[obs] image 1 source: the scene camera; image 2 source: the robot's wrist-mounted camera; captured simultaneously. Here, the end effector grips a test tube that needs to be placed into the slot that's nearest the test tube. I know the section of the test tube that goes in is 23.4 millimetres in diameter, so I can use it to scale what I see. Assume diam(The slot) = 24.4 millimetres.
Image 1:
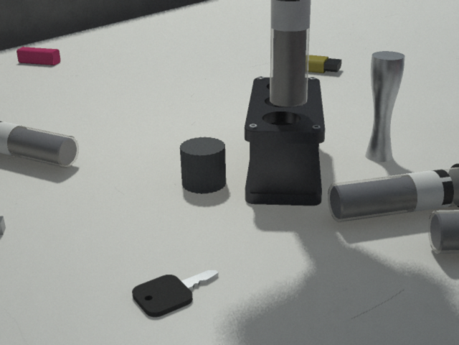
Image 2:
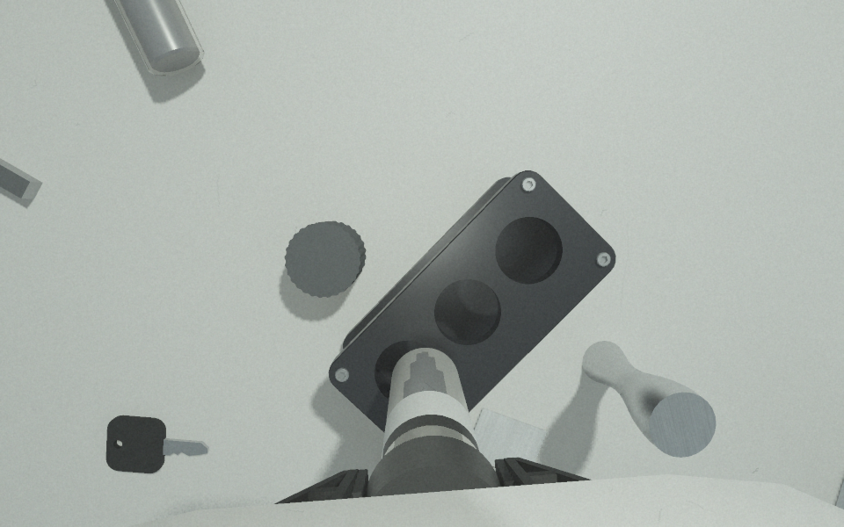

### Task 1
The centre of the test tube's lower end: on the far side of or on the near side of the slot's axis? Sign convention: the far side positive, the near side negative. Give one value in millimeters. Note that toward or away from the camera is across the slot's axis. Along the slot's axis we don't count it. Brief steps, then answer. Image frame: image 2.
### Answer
Image 2: tip at [425, 379], slot at [407, 373]
Image 1: tip at [288, 101], slot at [281, 118]
Let g be the gap along the axis, d the offset away from image 2's camera, and s the offset to the right in image 2
s ≈ 6.2 mm
In image 2 it looks 2.1 mm out along the axis: 0.29 g + 0.96 d - 0.05 s = 2.1
In image 1 it looks 10.3 mm out along the axis: 0.93 g - 0.26 d + 0.25 s = 10.3
Solving: g = 9.3 mm, d = -0.3 mm
Answer: -0.3

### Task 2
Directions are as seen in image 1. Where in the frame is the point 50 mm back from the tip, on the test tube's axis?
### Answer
[290, 22]

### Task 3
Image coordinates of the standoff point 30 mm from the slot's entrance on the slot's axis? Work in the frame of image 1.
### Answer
[282, 72]

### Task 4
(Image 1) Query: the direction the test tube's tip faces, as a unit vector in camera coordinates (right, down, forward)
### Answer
[0.02, 0.90, 0.44]

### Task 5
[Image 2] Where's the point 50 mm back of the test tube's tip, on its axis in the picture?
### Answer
[429, 437]

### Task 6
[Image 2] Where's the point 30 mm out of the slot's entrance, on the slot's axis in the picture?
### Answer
[406, 400]

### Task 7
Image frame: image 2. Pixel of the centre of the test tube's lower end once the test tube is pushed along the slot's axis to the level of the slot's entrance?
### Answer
[424, 372]

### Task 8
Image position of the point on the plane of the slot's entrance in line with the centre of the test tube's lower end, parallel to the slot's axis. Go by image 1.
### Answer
[288, 115]

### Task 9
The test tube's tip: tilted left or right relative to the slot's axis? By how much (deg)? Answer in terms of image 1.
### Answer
0 degrees
